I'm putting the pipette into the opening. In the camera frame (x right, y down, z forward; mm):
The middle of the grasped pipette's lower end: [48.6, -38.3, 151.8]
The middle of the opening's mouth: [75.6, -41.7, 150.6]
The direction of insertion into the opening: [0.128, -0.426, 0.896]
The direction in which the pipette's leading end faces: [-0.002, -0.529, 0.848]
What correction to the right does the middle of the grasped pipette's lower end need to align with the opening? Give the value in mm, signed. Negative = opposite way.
+26.7

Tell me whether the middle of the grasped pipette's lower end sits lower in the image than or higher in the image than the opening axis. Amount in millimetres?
3.6 mm lower

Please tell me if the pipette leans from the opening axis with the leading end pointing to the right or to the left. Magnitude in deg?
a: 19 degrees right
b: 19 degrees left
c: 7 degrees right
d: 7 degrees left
d

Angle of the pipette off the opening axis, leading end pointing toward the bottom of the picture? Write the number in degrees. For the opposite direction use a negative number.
-7
